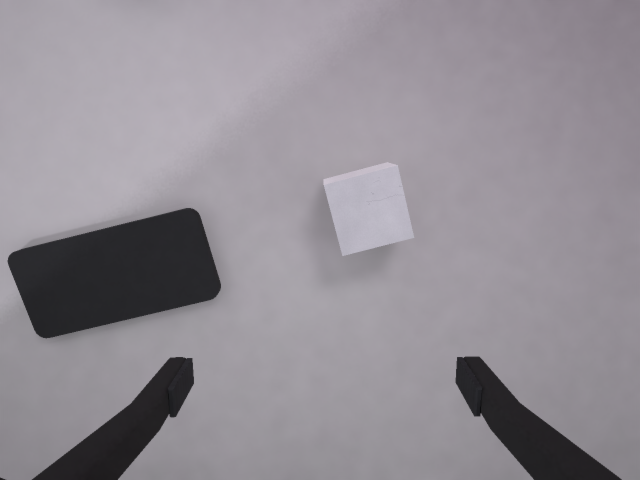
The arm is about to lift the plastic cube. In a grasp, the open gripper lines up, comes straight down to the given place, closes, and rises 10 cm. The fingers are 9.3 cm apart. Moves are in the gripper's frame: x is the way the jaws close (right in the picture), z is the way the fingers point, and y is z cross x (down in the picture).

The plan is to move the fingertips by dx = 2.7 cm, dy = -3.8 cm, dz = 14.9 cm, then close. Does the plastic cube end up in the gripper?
Yes.

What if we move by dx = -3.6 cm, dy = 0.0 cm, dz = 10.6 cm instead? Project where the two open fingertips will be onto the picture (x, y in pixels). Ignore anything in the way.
[182, 282] and [341, 281]

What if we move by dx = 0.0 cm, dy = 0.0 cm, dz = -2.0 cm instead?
[175, 402] and [474, 401]
